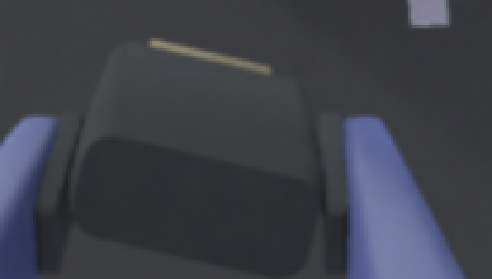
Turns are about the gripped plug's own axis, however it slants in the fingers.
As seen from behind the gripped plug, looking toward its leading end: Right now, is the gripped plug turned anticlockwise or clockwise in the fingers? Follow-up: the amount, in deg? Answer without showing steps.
14° clockwise

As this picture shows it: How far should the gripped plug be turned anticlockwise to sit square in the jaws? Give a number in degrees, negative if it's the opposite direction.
14

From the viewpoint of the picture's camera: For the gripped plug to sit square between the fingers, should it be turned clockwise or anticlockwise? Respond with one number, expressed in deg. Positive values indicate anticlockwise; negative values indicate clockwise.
14
